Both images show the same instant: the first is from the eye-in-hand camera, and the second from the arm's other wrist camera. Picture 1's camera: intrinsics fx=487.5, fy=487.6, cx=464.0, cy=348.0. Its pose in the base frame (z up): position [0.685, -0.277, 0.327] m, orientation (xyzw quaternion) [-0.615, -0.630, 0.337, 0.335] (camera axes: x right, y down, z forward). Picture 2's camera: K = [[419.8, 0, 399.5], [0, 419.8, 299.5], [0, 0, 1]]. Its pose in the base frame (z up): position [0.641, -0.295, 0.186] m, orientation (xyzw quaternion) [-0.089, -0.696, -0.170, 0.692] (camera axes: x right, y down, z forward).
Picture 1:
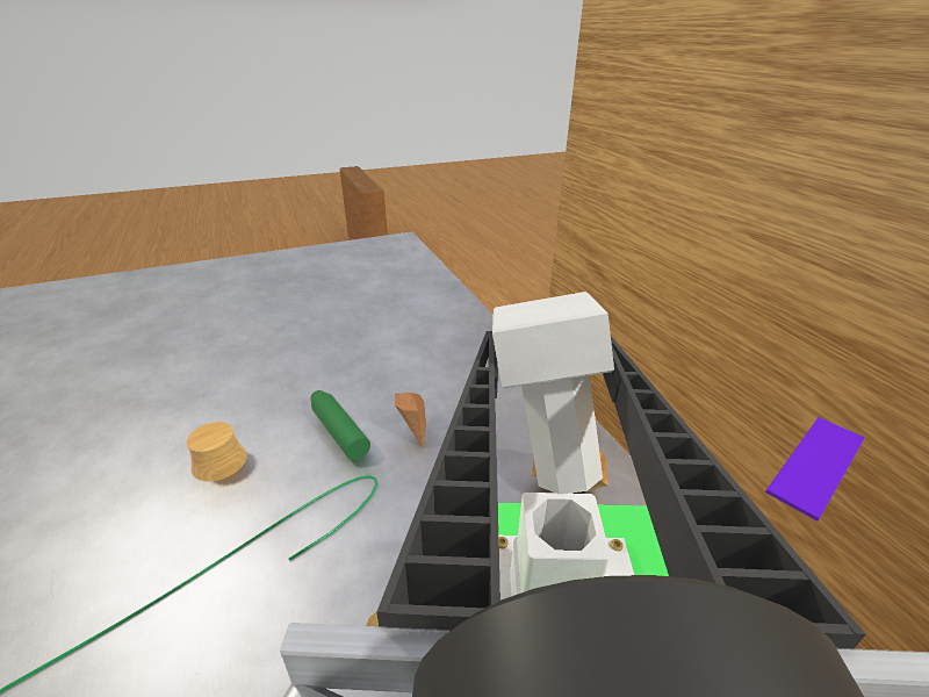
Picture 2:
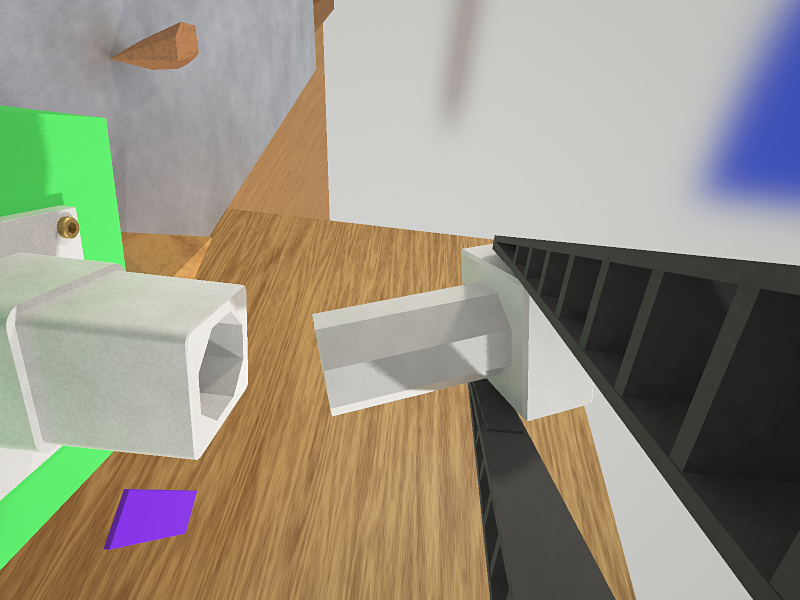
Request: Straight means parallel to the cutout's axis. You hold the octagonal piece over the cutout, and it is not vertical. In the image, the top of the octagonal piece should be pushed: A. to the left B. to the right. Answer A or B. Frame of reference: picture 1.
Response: B
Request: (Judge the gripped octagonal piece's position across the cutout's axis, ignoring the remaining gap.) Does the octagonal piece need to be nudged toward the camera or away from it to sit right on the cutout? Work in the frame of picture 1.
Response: Toward it
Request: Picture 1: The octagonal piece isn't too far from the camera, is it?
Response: Yes, it is.
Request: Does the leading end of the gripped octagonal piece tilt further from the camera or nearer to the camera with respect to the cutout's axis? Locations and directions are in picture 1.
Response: nearer
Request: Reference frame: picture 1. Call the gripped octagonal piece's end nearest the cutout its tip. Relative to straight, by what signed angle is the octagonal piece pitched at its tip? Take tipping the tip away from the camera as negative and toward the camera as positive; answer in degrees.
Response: +13.5°
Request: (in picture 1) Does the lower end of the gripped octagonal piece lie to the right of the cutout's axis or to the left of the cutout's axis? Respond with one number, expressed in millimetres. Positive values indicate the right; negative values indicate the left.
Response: -1.6
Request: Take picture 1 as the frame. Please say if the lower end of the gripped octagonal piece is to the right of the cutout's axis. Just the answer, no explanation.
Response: no
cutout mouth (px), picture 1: (563, 523)
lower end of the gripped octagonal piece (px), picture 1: (568, 475)
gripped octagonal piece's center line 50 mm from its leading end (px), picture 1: (552, 364)
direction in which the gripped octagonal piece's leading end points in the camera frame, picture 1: [0.19, 0.95, 0.26]
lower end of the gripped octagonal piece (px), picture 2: (322, 365)
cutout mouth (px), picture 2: (223, 365)
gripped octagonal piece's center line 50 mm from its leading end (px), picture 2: (488, 328)
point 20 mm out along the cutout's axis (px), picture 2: (300, 374)
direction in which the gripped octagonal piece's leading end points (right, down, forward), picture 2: [-0.96, 0.19, -0.22]
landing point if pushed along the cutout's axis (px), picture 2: (232, 355)
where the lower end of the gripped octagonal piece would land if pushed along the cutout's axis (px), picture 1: (561, 512)
